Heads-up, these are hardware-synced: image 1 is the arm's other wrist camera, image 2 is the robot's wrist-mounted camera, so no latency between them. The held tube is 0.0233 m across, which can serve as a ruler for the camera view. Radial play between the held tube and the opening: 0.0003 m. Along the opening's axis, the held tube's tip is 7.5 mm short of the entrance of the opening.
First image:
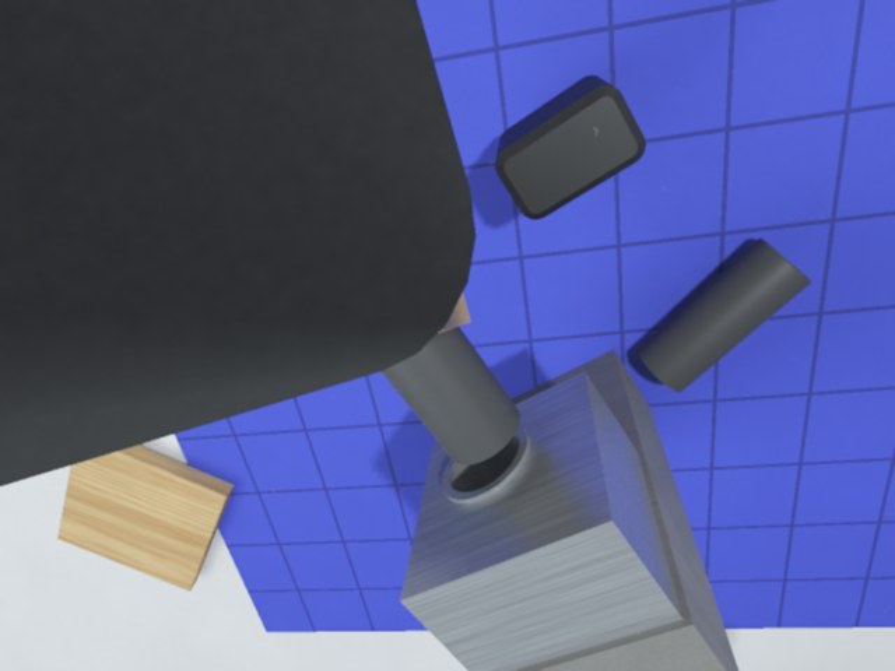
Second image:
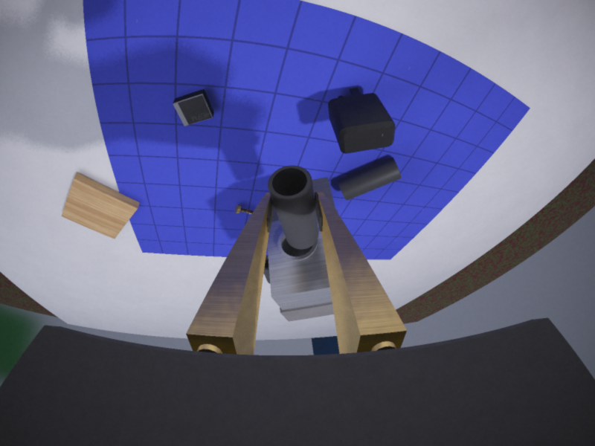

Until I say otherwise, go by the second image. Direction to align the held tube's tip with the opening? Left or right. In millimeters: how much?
5.0 mm left

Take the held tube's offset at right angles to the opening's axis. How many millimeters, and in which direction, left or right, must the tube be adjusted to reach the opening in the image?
5.0 mm, left

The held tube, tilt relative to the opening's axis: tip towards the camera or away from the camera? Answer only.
Away

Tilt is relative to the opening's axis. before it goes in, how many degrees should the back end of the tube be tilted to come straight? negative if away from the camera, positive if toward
-4°

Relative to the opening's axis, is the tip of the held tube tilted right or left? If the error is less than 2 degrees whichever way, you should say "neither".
neither

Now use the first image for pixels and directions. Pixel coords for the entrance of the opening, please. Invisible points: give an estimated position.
(483, 459)

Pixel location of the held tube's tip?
(483, 432)

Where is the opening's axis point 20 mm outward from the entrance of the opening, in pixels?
(444, 409)

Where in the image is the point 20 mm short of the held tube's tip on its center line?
(445, 381)

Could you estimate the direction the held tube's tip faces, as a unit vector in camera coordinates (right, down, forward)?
[0.54, 0.74, 0.40]

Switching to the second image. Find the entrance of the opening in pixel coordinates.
(297, 241)

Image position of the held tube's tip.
(302, 234)

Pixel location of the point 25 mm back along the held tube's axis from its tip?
(297, 215)

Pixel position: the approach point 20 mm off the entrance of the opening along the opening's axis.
(292, 227)

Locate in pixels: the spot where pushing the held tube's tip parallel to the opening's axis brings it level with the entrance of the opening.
(303, 239)

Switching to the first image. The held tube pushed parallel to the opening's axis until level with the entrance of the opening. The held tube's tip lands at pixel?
(498, 450)

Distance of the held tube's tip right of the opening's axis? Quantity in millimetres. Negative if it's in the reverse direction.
4.8

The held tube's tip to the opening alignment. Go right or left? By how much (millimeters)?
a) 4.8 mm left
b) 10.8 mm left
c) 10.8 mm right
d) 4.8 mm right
a
